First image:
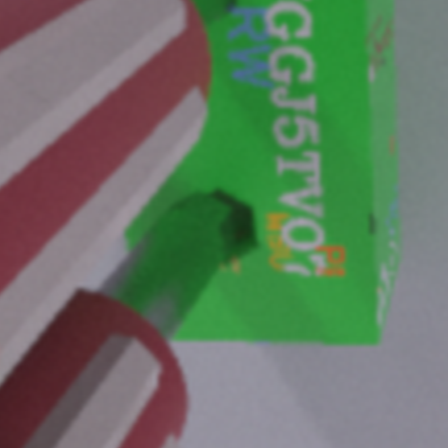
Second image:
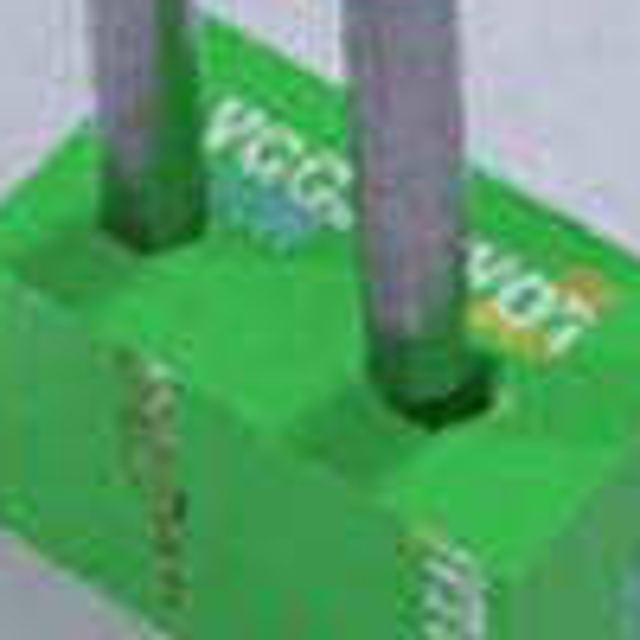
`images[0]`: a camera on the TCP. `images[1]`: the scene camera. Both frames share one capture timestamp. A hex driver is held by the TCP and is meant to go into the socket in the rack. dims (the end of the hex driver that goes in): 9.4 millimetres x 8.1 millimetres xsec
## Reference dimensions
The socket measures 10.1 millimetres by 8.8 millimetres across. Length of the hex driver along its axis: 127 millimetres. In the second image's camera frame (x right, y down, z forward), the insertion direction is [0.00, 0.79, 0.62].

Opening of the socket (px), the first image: [220, 226]
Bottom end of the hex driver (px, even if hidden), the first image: [203, 224]
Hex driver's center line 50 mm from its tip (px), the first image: [96, 364]
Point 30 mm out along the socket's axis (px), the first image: [171, 305]
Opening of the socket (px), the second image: [441, 380]
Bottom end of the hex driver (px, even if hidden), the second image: [418, 364]
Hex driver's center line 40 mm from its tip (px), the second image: [402, 37]
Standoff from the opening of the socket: 2.7 mm
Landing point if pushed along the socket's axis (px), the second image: [419, 385]
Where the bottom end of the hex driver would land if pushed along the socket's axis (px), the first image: [207, 217]
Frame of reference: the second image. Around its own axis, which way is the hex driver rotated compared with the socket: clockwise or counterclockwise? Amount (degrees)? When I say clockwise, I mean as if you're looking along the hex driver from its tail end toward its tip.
0 degrees
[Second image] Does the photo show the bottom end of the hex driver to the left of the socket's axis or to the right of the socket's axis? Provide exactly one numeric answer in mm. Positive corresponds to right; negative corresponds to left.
-1.9
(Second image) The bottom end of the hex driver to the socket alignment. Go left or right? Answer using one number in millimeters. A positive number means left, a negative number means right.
-1.9
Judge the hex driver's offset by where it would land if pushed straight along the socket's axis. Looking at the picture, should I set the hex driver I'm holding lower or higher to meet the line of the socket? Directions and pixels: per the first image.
lower
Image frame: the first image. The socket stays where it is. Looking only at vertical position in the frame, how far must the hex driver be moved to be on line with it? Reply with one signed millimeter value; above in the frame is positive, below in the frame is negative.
-1.3 mm
